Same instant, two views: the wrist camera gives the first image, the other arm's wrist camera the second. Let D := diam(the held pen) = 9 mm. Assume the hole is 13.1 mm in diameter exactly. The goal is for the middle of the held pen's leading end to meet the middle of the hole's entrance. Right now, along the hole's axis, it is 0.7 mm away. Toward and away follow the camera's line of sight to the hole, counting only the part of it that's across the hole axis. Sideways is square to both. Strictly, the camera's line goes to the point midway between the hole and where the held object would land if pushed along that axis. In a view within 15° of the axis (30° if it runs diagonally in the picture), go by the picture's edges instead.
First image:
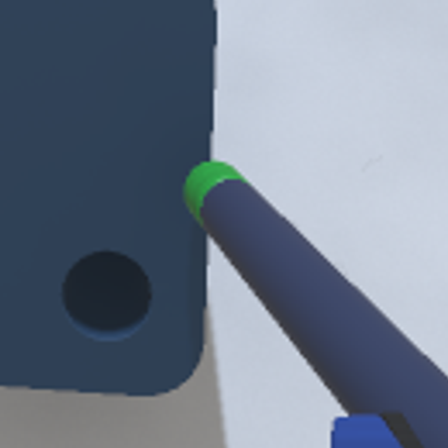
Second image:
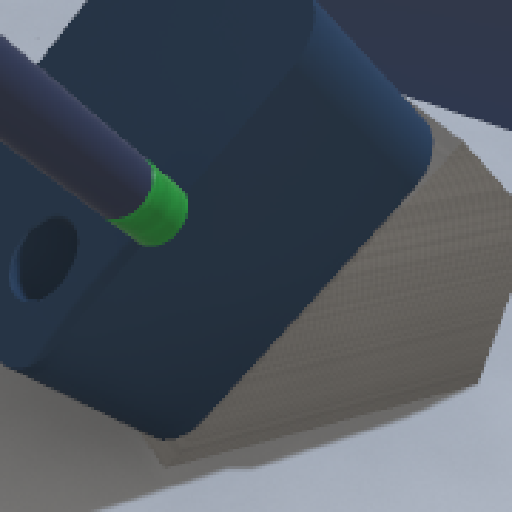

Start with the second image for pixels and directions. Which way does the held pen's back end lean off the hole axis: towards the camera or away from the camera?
Towards
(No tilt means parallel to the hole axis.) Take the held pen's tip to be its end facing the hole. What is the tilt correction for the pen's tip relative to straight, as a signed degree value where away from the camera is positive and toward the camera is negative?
-9°
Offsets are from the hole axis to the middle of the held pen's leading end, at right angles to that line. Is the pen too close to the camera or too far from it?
Too close
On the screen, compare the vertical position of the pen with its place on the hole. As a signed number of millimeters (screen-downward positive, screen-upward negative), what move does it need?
+14 mm
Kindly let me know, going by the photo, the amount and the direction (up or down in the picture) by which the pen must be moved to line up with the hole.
Down, 14 mm
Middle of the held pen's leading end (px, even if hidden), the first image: (212,189)
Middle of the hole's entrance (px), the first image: (107,295)
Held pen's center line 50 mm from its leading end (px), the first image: (348,343)
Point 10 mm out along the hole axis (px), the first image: (108,329)
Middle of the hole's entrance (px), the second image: (42,258)
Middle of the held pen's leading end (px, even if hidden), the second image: (161,217)
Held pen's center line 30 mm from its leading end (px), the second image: (26,109)
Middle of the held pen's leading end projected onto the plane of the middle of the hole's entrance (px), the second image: (164,219)
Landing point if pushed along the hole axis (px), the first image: (211,188)
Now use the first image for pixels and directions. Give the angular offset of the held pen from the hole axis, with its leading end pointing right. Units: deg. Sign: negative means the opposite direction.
-9
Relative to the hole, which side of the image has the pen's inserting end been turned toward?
Left
